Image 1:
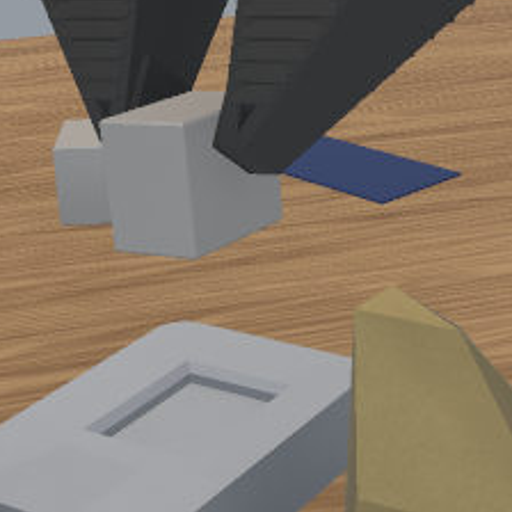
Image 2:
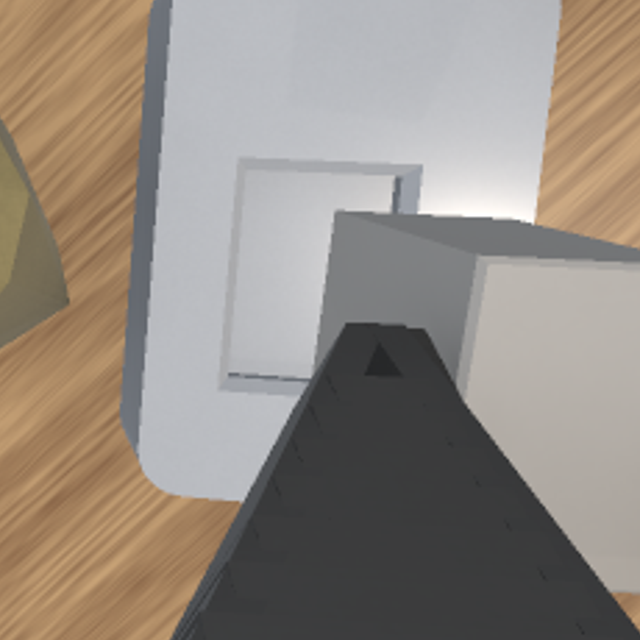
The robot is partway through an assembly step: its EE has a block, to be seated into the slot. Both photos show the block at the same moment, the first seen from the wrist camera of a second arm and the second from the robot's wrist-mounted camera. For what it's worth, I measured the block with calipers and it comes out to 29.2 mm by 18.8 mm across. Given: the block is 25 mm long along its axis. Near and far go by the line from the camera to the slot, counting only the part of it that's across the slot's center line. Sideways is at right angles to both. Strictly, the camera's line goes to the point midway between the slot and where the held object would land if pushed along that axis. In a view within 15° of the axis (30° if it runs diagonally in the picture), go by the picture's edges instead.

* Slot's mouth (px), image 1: [189, 406]
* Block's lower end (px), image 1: [200, 236]
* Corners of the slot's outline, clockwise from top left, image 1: [96, 427], [189, 365], [278, 387], [189, 453]
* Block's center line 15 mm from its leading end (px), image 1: [193, 157]
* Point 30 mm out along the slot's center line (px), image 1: [180, 269]
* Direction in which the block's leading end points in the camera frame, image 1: [0.08, 0.91, 0.40]
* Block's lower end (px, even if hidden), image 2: [400, 342]
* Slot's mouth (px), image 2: [317, 280]
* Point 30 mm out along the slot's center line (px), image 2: [413, 324]
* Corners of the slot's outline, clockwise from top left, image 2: [249, 170], [408, 176], [384, 391], [231, 379]
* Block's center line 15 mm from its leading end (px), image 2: [490, 390]
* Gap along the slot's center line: 37 mm
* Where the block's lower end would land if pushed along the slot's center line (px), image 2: [284, 283]
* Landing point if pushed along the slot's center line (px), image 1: [210, 410]

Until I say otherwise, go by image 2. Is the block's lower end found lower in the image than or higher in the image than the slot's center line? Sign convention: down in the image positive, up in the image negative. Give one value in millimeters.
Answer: +3

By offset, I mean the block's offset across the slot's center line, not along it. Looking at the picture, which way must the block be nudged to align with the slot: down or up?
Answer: Up

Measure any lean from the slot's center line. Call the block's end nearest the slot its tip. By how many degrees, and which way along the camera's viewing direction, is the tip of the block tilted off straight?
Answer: 6.4° toward the camera

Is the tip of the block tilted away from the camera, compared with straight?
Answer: No

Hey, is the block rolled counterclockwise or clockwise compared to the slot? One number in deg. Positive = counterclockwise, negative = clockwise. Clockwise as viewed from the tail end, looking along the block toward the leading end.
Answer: -0.5

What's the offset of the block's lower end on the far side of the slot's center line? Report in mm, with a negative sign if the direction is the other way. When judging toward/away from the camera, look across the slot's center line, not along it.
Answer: -4

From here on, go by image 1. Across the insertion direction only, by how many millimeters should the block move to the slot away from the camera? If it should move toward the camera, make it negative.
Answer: +2 mm

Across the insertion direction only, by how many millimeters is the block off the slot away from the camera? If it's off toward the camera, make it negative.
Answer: -2 mm
